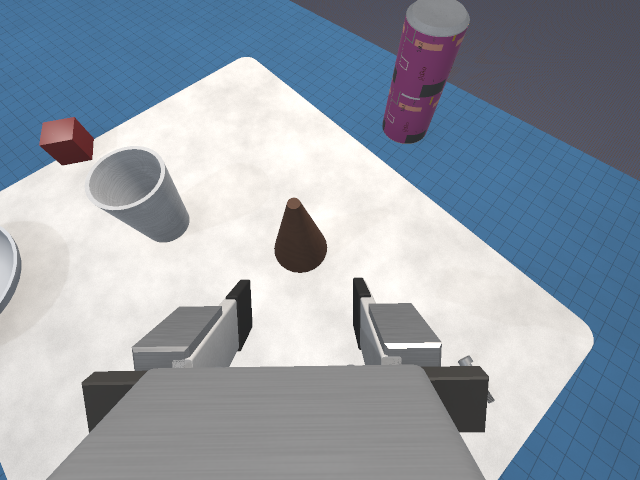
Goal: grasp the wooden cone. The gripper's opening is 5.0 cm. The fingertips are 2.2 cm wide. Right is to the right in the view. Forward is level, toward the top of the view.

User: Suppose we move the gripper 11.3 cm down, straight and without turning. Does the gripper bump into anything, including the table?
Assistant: No.

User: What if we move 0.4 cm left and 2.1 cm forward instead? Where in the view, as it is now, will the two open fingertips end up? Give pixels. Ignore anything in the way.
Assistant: (247, 264) and (343, 262)

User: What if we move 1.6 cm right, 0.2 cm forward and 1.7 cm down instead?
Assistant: (287, 308) and (379, 307)

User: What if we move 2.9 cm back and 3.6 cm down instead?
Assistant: (259, 372) and (349, 370)

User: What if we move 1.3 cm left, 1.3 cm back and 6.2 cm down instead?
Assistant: (249, 347) and (326, 346)
